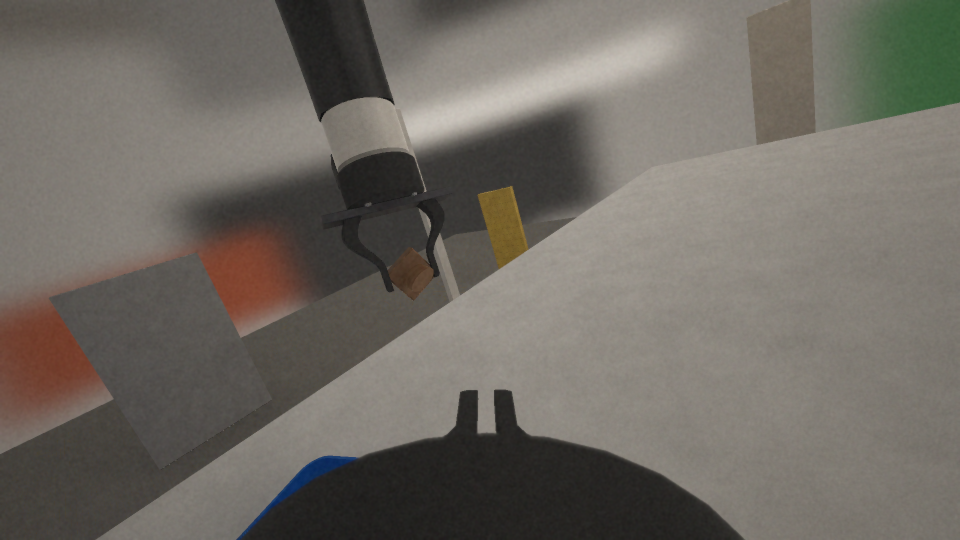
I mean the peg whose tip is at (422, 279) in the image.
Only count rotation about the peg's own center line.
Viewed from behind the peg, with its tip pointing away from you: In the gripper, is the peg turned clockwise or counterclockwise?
Clockwise
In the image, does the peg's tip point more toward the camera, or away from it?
Toward
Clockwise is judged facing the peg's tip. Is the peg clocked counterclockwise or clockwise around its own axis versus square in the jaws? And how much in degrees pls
32° counterclockwise
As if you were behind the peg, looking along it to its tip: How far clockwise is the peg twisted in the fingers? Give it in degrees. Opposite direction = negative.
32
